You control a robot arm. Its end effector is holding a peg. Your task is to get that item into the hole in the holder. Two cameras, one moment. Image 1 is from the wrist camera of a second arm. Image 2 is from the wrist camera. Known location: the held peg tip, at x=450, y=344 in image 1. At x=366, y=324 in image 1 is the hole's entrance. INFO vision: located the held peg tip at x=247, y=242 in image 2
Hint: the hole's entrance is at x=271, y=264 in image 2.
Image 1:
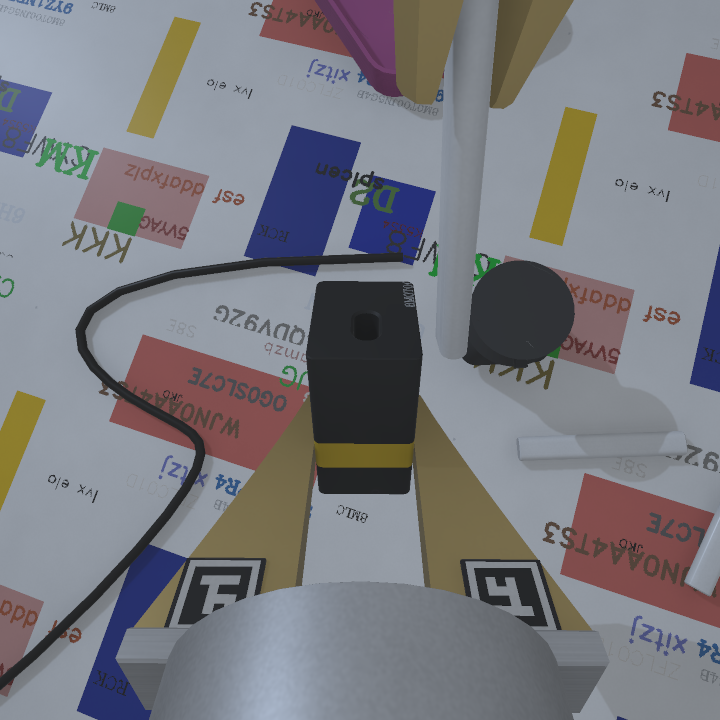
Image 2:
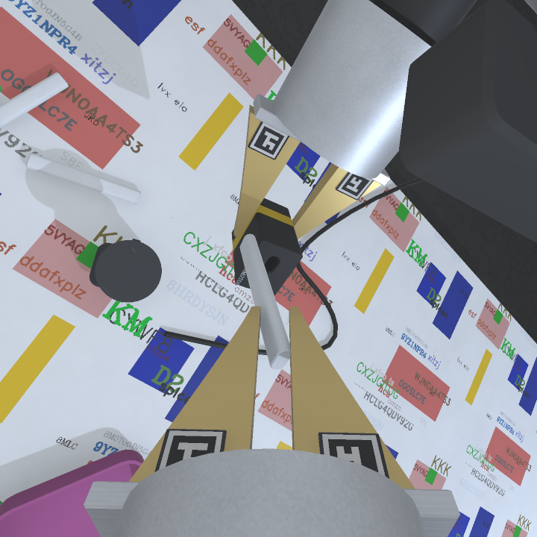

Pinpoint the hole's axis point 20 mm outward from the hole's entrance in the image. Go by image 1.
x=366, y=253

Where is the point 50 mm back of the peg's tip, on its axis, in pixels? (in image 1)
x=464, y=125

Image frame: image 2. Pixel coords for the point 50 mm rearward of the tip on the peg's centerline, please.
x=265, y=305

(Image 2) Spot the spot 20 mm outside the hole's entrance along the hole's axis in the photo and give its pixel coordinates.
x=275, y=288

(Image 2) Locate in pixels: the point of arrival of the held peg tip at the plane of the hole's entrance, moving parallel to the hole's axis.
x=247, y=241

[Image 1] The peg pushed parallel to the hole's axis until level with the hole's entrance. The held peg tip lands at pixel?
x=450, y=347

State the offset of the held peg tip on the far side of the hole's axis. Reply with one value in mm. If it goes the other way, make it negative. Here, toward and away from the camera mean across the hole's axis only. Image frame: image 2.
-19.2

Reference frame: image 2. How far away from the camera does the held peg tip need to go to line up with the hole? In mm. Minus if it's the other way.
19.2

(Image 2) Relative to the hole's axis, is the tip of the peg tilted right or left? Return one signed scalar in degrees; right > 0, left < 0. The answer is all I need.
-5

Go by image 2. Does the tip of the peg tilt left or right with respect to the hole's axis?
left

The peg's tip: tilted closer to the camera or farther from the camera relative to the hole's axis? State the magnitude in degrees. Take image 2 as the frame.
0 deg

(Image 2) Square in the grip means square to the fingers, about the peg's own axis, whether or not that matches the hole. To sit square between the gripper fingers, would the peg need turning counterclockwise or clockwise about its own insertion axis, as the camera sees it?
Counterclockwise

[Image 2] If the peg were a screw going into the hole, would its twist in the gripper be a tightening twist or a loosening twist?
It would be a tightening twist of 25 degrees.

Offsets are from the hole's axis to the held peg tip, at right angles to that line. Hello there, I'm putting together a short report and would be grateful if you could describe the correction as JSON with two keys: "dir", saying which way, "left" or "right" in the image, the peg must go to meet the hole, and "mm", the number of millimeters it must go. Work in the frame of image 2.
{"dir": "right", "mm": 11.2}

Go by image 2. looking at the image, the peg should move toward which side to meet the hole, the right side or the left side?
the right side

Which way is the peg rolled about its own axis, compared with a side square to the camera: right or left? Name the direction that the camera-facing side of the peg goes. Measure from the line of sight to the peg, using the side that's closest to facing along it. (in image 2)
right
